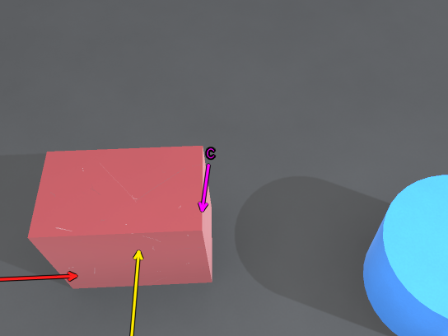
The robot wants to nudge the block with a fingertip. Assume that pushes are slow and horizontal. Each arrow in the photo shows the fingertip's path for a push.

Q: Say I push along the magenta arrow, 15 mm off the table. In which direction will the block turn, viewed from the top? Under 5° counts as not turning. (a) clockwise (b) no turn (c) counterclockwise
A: a
